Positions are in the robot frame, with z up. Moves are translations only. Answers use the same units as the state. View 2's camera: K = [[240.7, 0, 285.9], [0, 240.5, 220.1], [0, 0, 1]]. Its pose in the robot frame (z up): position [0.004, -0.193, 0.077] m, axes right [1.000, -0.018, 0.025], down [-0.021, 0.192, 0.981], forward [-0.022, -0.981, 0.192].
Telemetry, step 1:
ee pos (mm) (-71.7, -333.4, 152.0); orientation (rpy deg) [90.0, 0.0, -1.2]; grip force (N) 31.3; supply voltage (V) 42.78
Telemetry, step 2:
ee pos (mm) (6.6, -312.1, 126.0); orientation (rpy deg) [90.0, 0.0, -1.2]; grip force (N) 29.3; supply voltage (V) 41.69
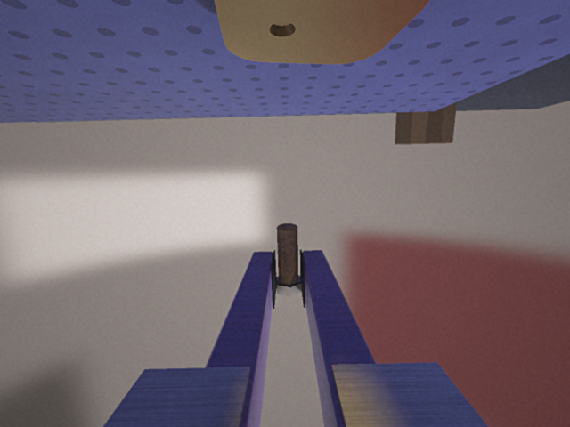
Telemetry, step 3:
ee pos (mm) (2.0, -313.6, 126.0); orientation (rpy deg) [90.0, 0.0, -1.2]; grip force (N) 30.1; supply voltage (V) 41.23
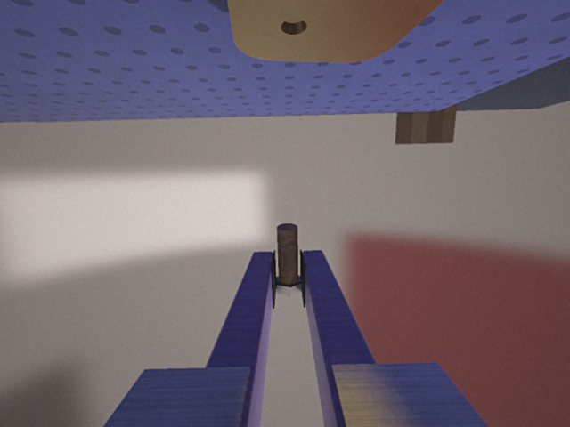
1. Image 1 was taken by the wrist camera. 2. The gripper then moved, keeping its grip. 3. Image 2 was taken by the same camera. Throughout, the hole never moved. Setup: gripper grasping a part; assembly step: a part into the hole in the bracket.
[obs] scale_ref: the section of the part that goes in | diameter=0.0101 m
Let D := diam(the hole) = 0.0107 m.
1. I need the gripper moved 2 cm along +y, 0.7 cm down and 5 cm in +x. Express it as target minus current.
(50.0, 20.0, -7.0)
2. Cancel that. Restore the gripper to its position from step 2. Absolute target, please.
(6.6, -312.1, 126.0)
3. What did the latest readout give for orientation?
[90.0, 0.0, -1.2]
